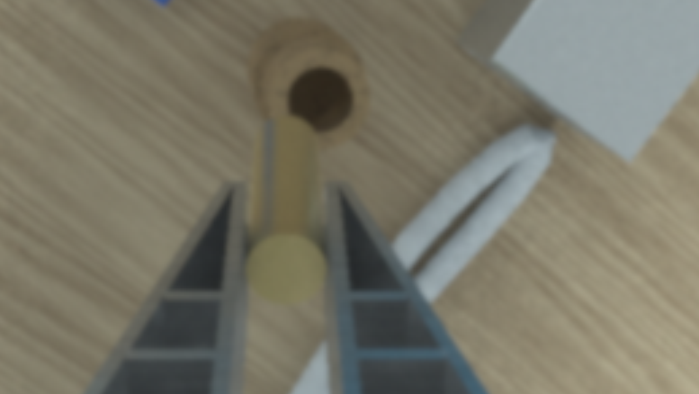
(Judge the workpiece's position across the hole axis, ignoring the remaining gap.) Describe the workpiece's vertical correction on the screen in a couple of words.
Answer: Move it up
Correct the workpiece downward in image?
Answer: No
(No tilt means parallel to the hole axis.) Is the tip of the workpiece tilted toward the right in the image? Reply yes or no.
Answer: yes
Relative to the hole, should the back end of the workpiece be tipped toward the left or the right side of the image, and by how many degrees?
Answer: Toward the right side, 4.8 degrees
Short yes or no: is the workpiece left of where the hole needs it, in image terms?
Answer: Yes
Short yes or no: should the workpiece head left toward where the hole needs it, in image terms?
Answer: No
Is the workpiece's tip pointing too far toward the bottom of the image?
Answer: No
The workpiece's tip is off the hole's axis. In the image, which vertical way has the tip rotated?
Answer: Up
